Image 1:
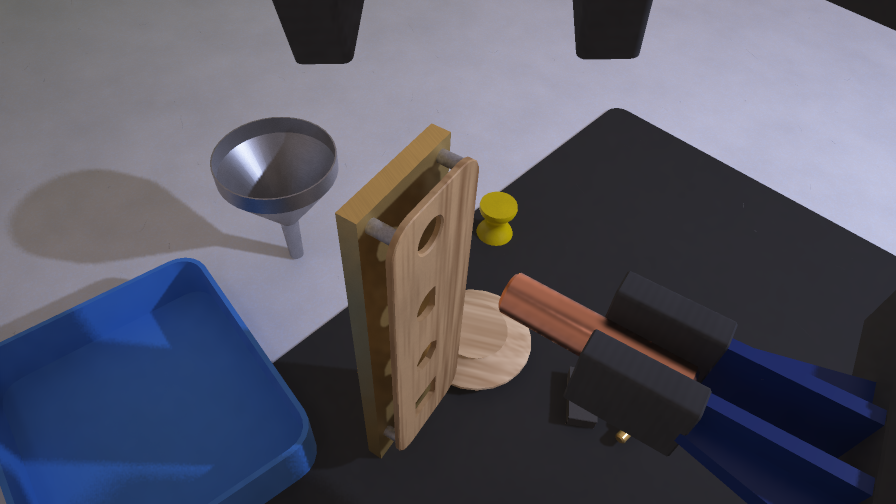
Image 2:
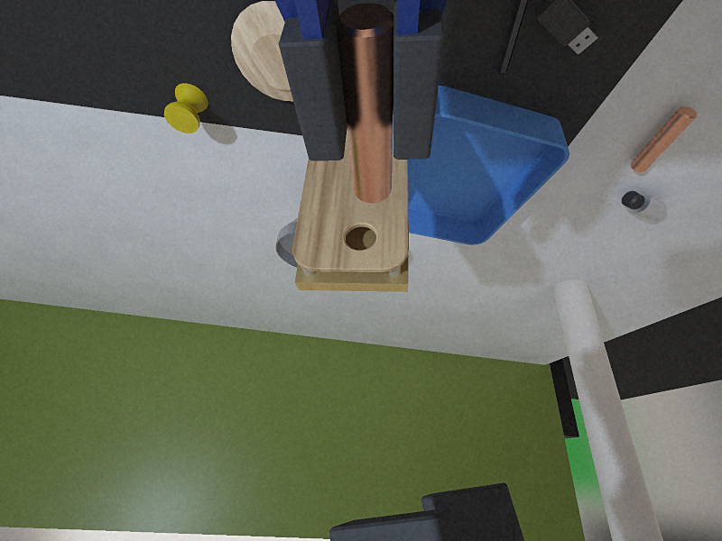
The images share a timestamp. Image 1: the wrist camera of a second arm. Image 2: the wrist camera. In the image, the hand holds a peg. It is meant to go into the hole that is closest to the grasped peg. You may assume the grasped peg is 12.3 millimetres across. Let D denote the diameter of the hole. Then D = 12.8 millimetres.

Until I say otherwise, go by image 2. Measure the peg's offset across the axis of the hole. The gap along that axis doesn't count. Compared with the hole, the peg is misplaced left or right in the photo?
Right
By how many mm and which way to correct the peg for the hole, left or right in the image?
6.1 mm left
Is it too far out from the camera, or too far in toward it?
Too far in toward the camera, 3.4 mm.
